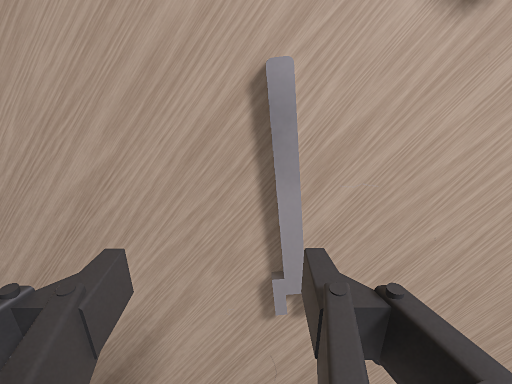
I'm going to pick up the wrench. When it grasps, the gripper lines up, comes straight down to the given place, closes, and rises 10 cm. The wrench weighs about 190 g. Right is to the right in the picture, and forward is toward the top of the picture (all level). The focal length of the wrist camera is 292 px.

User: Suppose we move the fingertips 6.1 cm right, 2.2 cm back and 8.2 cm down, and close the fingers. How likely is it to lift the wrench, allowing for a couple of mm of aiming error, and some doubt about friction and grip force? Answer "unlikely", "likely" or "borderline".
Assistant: unlikely

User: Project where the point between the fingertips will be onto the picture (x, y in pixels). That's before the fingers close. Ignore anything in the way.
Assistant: (329, 217)

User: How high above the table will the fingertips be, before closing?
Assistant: 0.6 cm
